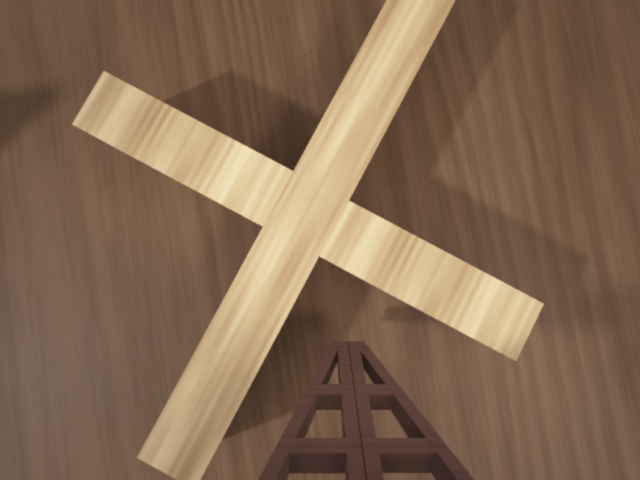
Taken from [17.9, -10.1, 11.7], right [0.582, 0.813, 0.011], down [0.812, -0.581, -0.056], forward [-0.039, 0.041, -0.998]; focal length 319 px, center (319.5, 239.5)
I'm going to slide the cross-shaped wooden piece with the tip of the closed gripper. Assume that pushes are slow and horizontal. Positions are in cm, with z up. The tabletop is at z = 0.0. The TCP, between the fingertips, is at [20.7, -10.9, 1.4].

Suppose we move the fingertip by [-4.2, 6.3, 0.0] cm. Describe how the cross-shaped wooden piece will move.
It slides, and turns counterclockwise by about 35° (seen from above).

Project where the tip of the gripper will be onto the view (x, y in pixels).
[428, 128]

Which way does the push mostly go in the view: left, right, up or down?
up

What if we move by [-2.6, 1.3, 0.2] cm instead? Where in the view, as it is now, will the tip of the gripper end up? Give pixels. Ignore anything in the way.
[332, 254]
